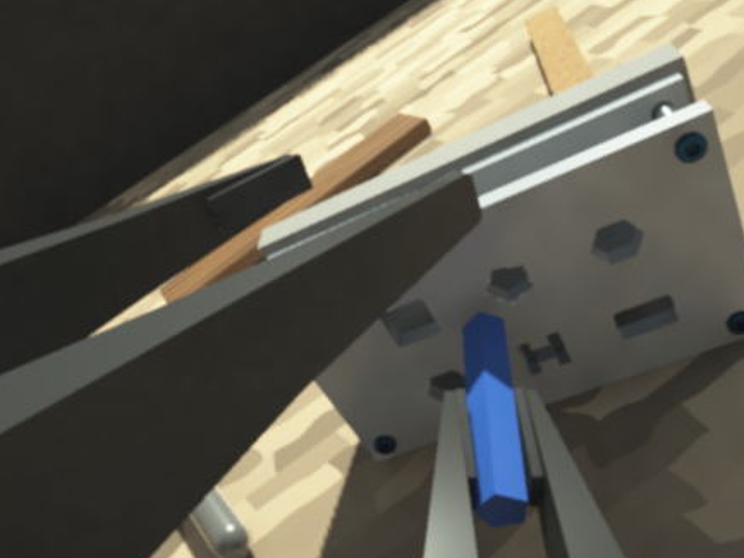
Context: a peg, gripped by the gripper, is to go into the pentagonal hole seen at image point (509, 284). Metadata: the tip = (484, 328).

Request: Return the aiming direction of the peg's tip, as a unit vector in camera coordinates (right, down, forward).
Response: [0.05, -0.60, 0.80]
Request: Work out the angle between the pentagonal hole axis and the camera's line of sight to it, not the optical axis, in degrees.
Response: 36.1°
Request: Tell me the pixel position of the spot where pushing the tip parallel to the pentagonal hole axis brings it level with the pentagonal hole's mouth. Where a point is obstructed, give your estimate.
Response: (483, 321)
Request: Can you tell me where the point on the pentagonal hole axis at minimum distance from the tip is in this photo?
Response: (510, 291)
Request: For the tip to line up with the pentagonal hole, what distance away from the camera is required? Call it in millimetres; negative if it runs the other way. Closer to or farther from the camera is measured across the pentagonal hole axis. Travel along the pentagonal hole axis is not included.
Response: -8.9
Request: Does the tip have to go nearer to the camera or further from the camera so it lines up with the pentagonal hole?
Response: Nearer
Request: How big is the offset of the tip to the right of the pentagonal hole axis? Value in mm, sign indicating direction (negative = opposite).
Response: -7.1
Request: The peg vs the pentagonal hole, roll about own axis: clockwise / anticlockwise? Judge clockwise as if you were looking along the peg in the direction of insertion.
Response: Clockwise
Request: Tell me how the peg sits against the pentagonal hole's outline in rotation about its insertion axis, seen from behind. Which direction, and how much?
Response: Clockwise, 25.9 degrees
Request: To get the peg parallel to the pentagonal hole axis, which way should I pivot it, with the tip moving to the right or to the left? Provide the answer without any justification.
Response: Left
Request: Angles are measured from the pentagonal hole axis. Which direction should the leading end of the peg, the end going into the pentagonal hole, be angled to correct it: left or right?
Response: left
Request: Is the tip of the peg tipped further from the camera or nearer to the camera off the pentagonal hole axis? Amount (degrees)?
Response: Nearer, 0.5°
